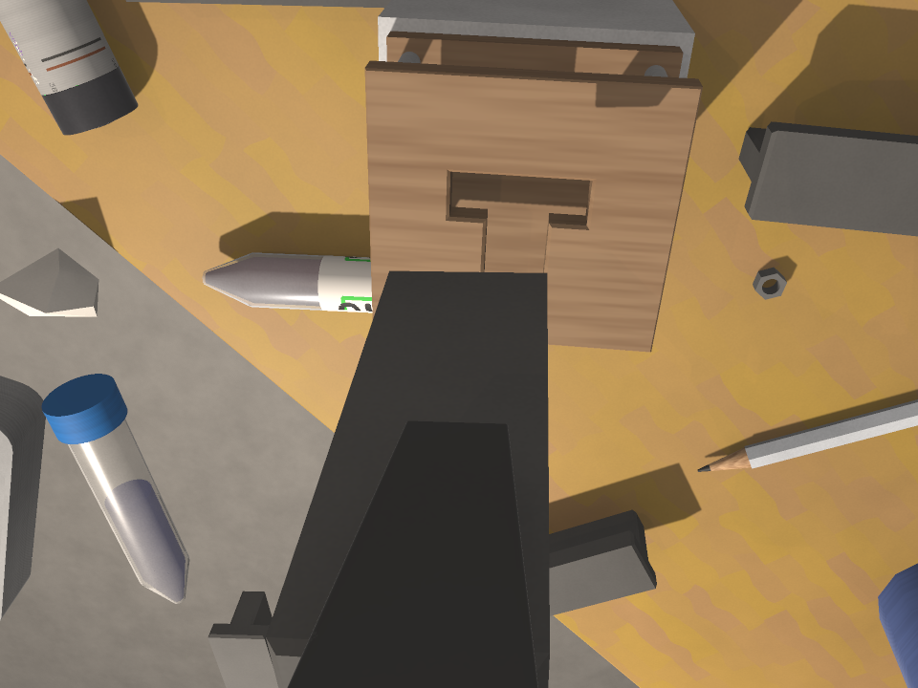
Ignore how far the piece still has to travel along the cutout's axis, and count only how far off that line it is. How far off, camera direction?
2.5 mm too far from the camera.
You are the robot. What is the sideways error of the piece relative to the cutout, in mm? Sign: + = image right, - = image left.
-7.5 mm
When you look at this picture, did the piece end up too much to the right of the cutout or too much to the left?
left
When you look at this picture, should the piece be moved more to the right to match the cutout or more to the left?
right
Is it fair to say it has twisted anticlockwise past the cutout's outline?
Yes
